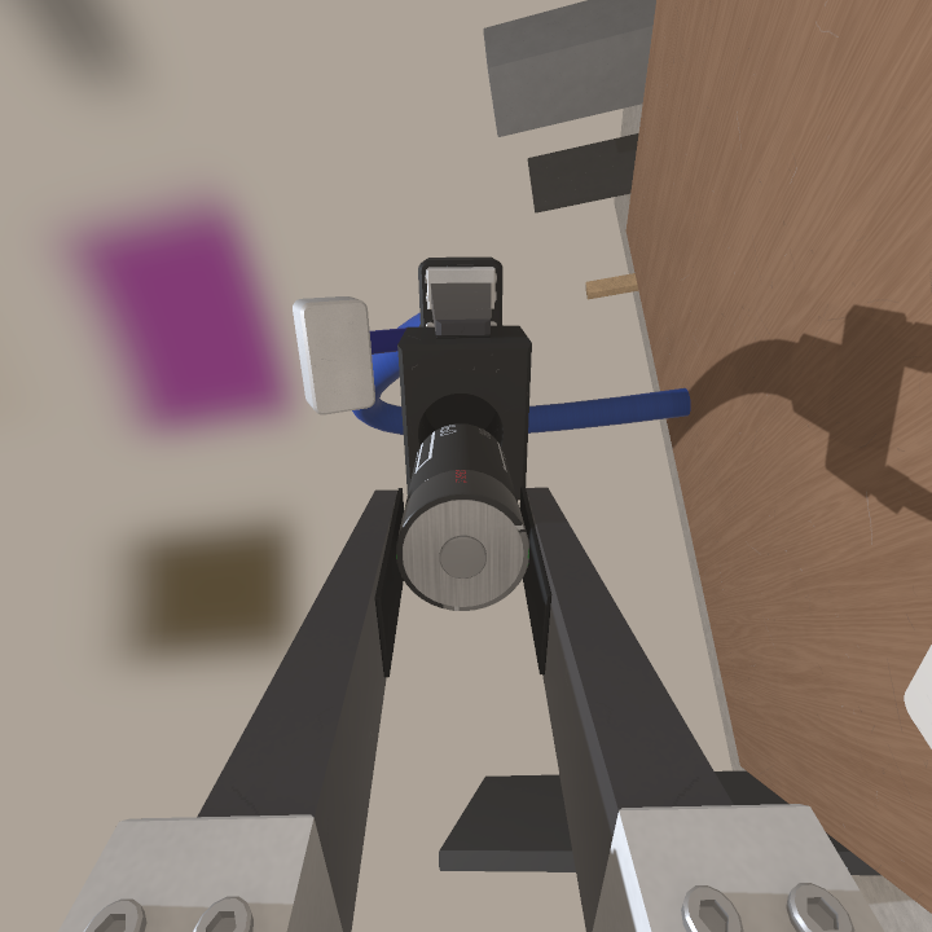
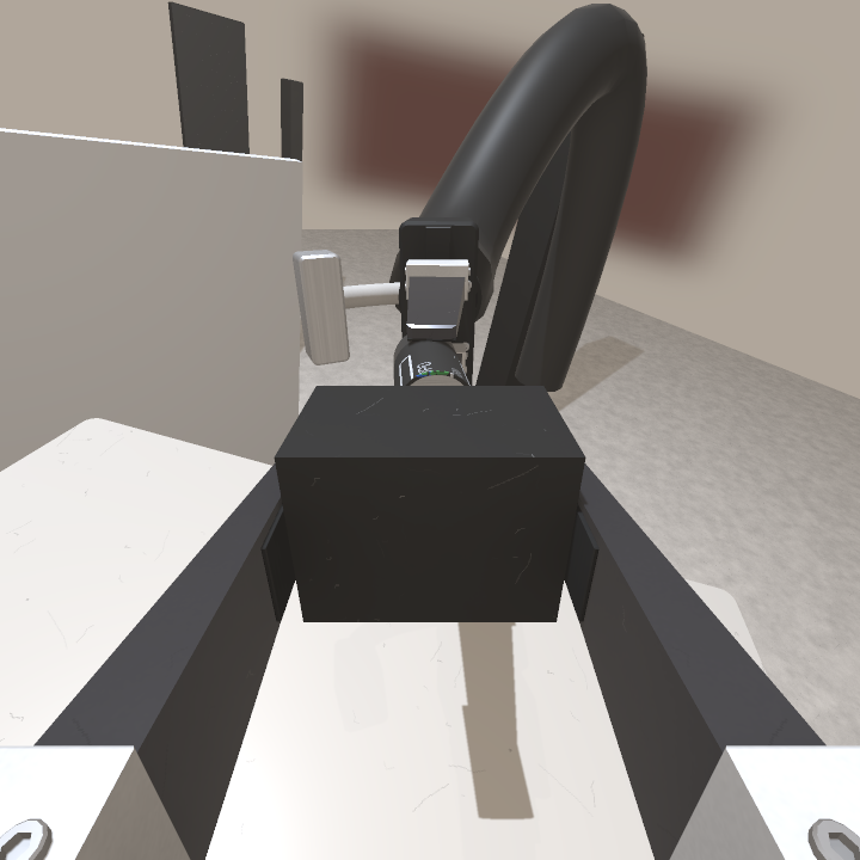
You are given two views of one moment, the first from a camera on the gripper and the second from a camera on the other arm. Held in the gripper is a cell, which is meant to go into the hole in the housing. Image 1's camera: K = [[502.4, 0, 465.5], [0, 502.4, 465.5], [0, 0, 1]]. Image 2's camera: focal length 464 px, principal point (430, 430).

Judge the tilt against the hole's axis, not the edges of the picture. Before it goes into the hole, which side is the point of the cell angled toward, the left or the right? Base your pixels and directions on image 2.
It's angled toward the right.

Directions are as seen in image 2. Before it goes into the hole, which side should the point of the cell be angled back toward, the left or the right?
It should be angled back toward the left.

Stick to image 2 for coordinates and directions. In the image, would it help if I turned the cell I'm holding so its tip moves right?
No
